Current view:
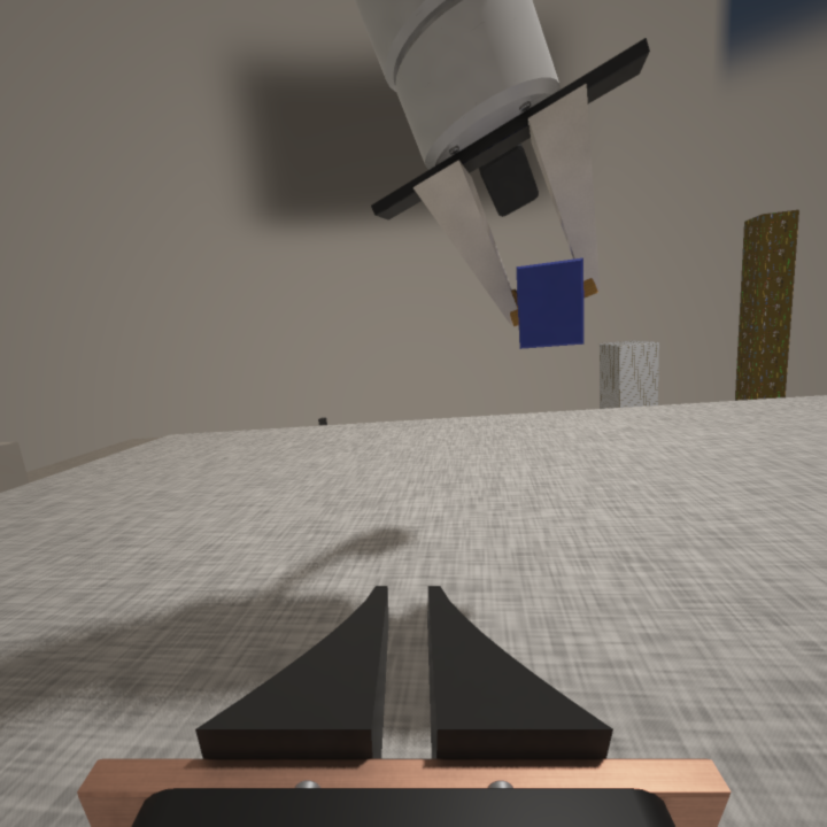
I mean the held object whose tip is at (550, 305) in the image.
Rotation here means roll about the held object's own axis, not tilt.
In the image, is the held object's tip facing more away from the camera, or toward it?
Toward
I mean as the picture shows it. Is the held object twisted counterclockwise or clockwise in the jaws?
Clockwise
